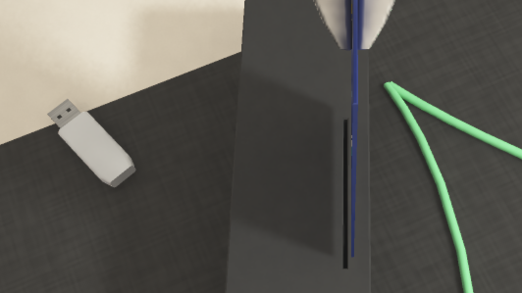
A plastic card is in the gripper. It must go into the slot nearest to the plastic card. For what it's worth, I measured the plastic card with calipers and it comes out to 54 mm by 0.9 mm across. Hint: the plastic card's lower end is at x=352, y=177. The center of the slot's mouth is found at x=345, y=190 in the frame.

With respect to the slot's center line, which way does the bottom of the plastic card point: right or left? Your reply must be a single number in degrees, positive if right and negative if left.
-0.6

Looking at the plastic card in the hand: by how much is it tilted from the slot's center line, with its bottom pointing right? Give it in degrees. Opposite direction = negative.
-0.6
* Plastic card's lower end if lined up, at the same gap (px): x=344, y=181

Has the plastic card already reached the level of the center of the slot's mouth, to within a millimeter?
No

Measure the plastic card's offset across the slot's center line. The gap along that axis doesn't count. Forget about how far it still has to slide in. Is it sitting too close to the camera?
No
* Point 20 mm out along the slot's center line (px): x=344, y=162
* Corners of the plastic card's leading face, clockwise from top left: x=351, y=108, x=353, y=108, x=353, y=253, x=351, y=253

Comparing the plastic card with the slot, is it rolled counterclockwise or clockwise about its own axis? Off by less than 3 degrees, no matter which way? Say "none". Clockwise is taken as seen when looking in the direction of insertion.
none

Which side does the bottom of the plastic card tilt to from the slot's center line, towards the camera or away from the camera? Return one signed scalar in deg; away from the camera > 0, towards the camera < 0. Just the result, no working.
0.6
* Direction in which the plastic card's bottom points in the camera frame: [0.01, 0.29, 0.96]
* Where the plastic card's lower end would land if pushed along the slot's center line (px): x=352, y=186

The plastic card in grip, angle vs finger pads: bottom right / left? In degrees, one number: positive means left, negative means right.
0.6
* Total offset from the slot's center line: 2.8 mm
